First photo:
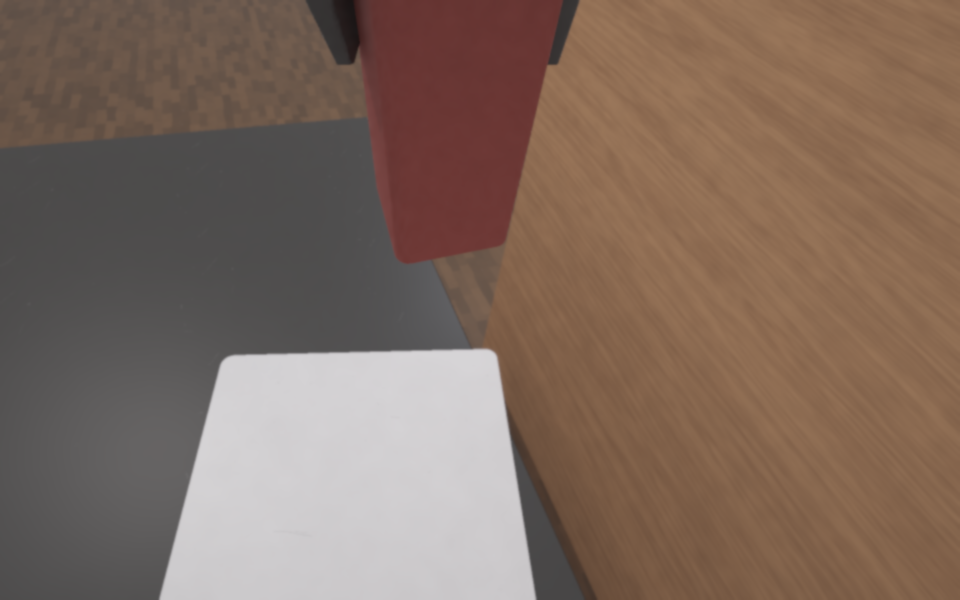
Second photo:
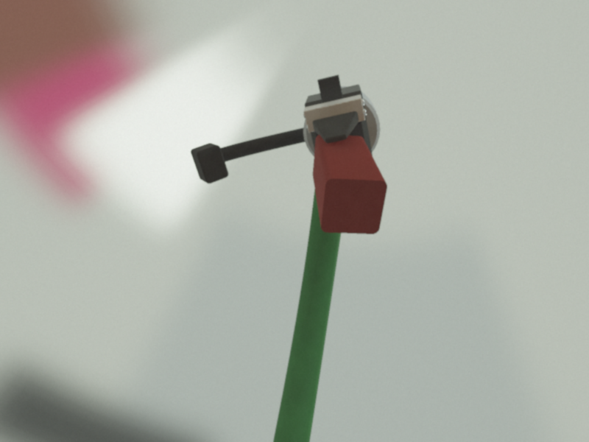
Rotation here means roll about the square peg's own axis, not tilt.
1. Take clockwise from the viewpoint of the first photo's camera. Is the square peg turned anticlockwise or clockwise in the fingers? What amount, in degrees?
anticlockwise, 17 degrees
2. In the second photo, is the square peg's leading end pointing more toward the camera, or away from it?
toward
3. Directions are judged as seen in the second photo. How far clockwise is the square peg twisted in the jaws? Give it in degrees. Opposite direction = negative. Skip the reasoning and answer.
17
